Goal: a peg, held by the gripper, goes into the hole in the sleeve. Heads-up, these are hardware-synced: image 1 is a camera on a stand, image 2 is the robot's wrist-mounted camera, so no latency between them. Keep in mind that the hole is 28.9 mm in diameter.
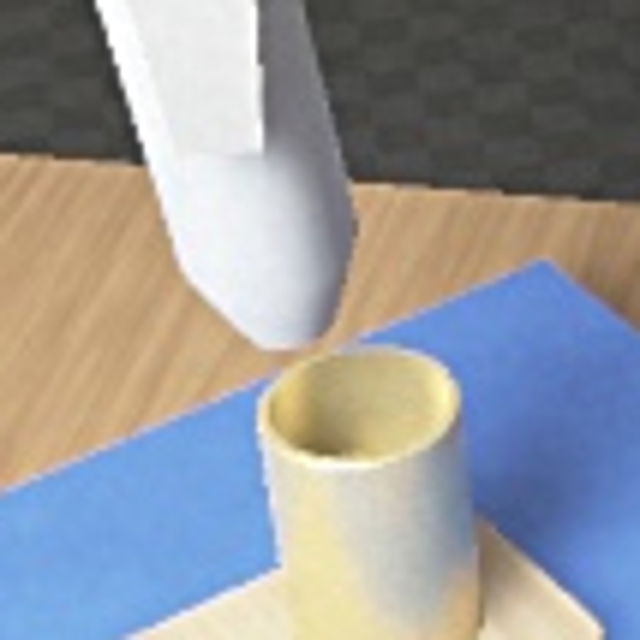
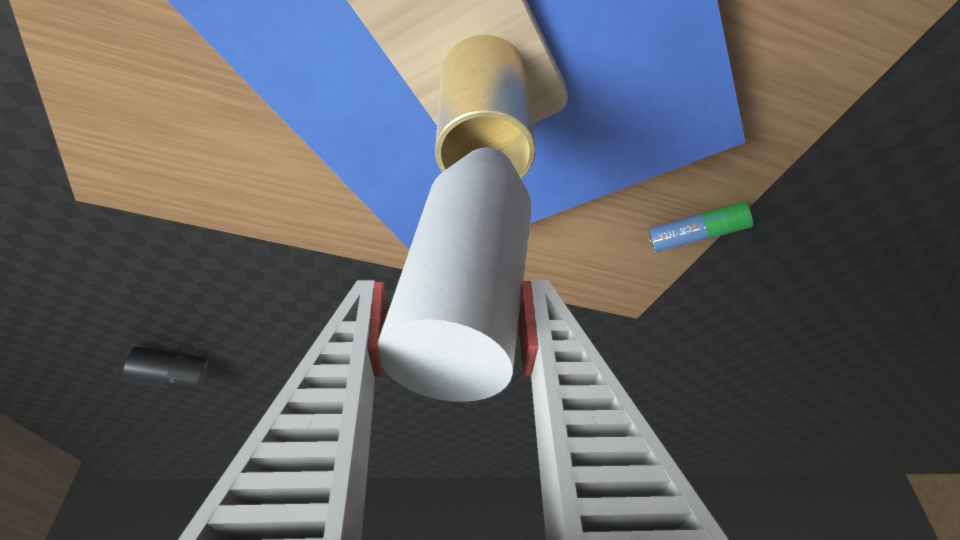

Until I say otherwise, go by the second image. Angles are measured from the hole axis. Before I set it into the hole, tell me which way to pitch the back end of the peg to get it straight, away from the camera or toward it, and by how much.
Away from the camera by 5°

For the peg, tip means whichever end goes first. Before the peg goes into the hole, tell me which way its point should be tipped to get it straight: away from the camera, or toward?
Toward

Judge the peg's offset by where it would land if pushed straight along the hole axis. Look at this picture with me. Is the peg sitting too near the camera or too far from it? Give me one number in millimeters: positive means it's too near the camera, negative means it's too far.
+9 mm

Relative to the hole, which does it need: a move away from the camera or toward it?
away

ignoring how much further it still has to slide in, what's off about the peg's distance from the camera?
it's too close

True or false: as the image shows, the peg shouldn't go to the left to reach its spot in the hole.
False

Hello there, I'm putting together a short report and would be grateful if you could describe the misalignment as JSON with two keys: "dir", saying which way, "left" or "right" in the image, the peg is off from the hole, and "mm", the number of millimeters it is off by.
{"dir": "right", "mm": 1}

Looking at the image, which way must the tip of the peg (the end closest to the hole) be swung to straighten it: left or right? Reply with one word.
left

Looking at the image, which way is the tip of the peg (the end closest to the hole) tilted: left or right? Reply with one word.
right

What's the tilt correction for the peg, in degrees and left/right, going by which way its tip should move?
8° left
